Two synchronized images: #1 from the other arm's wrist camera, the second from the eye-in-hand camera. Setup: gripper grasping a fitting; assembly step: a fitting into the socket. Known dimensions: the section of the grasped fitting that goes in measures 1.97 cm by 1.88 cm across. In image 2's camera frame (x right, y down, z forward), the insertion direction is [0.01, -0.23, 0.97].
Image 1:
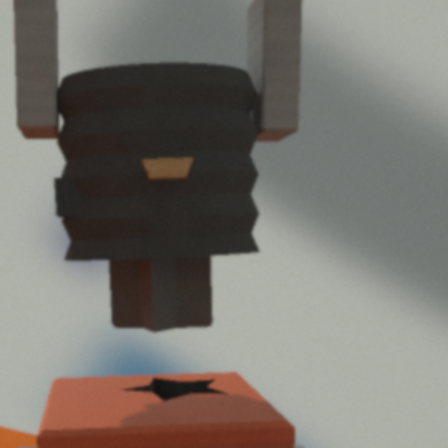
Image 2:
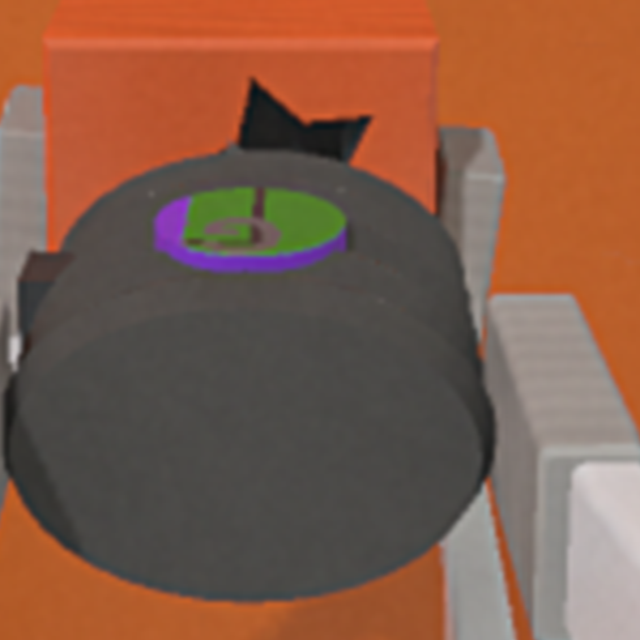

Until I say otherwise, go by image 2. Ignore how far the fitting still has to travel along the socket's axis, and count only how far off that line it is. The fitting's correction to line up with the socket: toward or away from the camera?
Toward

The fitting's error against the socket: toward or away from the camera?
Away

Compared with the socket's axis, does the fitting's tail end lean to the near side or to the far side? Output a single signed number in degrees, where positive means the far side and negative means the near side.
0
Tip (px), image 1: (164,325)
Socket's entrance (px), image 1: (176,387)
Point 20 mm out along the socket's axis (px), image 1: (174,287)
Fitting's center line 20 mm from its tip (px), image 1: (161,221)
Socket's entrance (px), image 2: (284,175)
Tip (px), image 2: (262,231)
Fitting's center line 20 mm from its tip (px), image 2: (256,313)
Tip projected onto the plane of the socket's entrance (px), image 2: (263,188)
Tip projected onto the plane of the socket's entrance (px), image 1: (165,389)

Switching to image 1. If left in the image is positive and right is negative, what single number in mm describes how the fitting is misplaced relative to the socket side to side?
+2.0 mm
